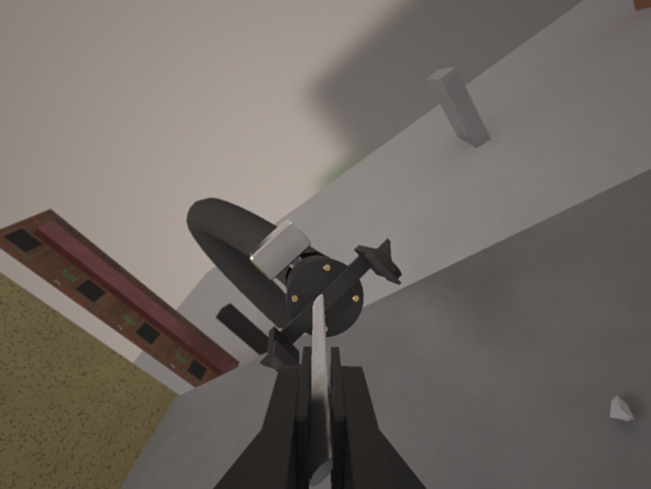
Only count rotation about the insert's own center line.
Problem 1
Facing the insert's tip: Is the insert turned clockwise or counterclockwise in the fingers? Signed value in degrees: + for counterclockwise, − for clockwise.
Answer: 32
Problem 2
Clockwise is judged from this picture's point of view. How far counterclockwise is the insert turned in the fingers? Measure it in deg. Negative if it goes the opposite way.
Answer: -32
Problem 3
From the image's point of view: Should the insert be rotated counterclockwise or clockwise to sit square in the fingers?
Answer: counterclockwise
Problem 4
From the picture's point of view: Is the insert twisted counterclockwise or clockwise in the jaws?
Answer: clockwise
